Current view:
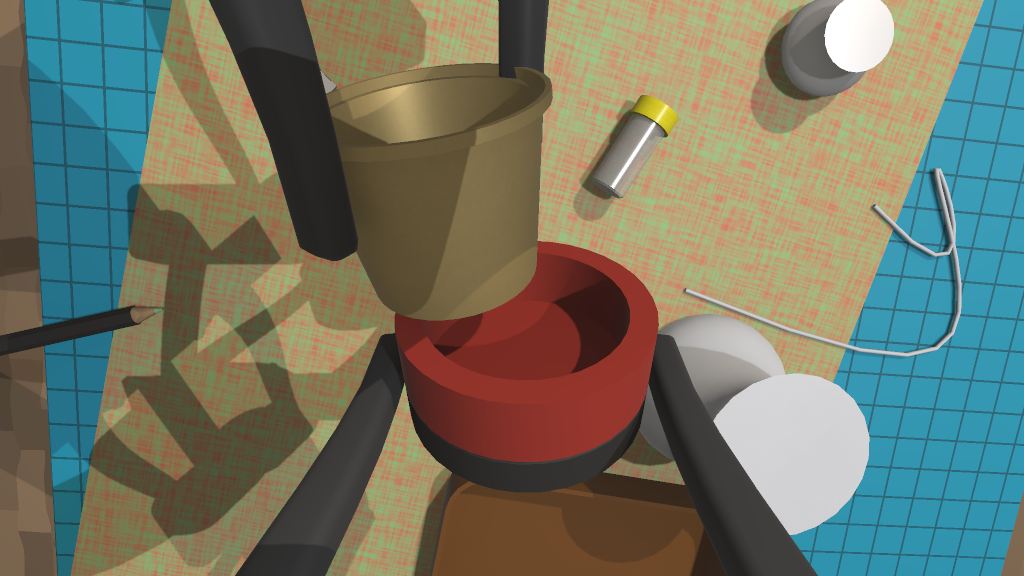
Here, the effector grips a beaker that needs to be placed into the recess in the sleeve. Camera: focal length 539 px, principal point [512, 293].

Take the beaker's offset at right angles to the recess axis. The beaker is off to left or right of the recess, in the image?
Left

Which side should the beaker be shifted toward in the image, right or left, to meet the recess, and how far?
Right, 13.3 mm

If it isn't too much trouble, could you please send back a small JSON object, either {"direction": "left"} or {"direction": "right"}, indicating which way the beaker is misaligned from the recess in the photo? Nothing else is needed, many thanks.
{"direction": "left"}

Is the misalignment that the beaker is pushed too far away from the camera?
Yes

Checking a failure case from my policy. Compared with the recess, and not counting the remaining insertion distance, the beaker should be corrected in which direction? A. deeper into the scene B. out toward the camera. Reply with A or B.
B

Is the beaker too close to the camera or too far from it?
Too far

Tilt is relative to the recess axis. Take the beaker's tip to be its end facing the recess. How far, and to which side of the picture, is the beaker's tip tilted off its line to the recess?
5° to the right

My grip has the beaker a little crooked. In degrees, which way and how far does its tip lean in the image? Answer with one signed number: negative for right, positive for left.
-5°

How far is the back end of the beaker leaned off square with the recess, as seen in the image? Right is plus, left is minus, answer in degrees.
-5°
